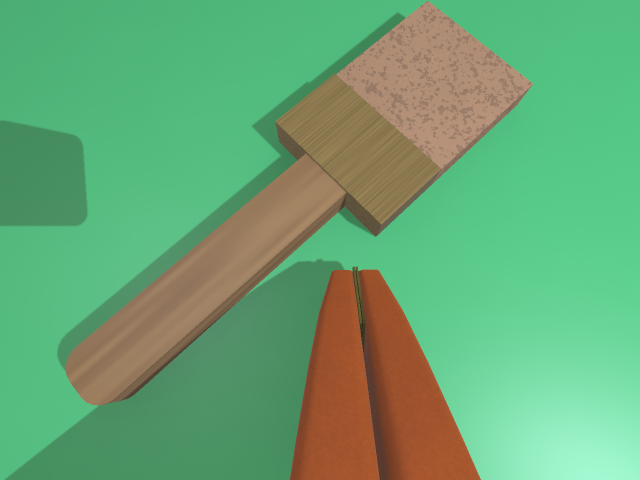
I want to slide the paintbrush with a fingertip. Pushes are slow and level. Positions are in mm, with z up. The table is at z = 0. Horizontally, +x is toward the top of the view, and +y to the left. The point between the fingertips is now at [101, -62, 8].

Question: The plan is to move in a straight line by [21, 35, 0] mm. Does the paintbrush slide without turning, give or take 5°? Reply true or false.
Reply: false
